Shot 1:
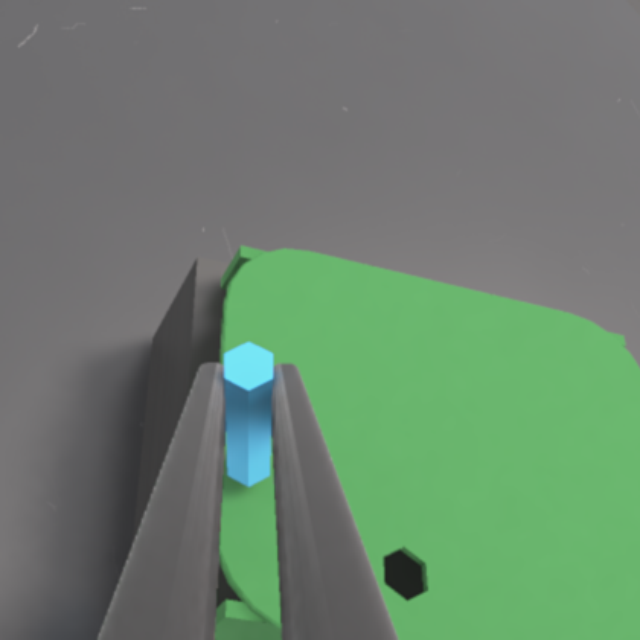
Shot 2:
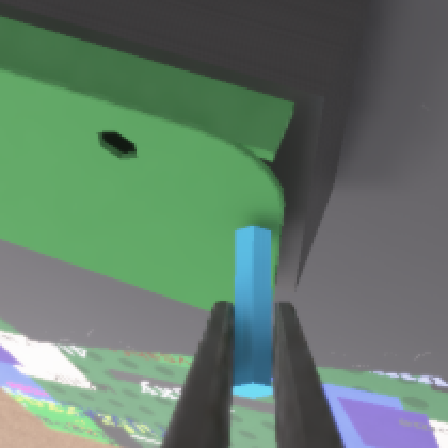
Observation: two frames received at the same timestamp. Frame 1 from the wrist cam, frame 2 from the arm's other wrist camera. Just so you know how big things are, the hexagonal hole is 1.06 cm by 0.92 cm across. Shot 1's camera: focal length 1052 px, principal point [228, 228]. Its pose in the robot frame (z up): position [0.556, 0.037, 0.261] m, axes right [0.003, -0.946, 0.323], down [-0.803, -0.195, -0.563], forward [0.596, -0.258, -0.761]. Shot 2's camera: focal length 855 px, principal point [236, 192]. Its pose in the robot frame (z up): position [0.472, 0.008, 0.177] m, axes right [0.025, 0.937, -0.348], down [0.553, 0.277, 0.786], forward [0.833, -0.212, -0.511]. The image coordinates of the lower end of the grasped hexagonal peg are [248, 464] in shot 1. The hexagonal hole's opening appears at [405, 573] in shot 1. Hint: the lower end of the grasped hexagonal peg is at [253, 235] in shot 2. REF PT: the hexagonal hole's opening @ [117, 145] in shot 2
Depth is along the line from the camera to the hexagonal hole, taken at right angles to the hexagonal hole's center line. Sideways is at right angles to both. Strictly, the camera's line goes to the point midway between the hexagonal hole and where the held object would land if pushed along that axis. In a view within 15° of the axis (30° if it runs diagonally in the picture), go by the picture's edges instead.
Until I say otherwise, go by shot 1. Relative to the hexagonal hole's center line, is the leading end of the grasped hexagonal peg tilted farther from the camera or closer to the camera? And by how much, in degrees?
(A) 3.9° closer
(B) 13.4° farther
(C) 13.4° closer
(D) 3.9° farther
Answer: B

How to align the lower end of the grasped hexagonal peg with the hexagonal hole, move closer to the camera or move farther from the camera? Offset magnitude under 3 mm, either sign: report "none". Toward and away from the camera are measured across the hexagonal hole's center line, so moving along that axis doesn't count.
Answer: farther

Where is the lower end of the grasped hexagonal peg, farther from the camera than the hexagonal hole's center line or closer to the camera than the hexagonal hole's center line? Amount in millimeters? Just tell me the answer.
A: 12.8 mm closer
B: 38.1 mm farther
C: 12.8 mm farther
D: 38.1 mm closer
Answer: A
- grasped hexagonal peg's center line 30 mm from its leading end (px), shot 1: [248, 385]
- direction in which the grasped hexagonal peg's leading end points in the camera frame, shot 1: [0.01, 0.62, 0.78]
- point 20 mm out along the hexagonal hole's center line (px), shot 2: [77, 217]
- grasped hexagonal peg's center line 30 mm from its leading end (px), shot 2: [253, 361]
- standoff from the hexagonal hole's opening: 2.7 mm
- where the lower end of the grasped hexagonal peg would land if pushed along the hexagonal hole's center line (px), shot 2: [257, 225]
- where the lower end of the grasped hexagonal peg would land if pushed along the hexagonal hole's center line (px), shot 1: [243, 469]

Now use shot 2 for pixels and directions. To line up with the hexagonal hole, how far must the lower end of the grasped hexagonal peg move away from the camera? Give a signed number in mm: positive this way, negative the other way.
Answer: -5.5

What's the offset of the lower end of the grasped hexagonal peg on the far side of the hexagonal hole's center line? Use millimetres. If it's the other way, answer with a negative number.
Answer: 5.5
